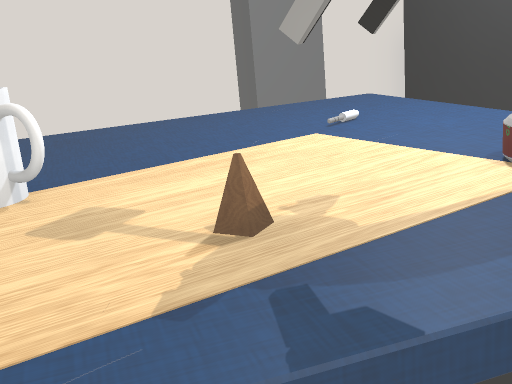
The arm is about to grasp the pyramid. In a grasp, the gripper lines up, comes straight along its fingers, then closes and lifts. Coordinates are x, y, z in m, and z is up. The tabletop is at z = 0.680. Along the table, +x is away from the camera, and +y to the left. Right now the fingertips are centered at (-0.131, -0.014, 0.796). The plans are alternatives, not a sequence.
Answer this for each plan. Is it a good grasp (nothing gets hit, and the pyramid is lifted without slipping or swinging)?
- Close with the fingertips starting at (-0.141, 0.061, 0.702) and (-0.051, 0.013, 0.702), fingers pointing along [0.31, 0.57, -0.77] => Yes
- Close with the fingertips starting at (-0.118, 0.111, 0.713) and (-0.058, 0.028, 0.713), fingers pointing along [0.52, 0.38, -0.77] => No
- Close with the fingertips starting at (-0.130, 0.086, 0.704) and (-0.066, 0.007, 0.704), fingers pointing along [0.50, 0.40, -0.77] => Yes
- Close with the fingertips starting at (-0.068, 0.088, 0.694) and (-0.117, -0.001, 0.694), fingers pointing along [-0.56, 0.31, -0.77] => Yes
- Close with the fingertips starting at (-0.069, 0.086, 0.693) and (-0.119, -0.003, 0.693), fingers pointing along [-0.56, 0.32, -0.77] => Yes
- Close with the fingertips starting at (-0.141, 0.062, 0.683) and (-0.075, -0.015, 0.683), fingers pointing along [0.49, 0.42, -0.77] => No
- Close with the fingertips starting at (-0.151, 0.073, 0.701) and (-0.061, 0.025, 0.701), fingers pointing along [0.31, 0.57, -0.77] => Yes
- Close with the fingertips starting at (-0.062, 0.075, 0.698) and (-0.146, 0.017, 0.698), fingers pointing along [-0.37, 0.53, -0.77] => Yes
